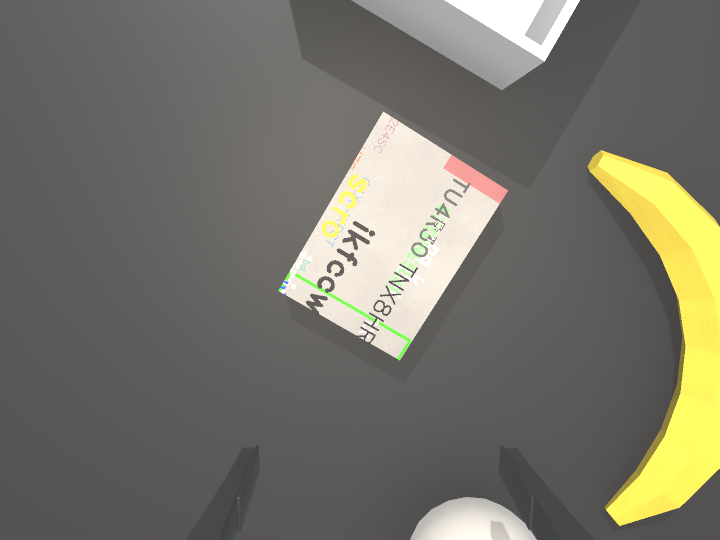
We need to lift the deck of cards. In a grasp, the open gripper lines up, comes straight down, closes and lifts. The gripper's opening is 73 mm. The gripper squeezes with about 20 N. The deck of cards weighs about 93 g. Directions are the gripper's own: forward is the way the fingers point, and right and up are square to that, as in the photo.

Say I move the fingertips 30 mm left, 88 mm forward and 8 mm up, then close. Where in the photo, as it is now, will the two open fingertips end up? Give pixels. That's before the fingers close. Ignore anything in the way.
[231, 342] and [383, 343]

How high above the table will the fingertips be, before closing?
14 mm

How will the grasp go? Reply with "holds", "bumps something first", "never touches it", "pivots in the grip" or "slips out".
bumps something first
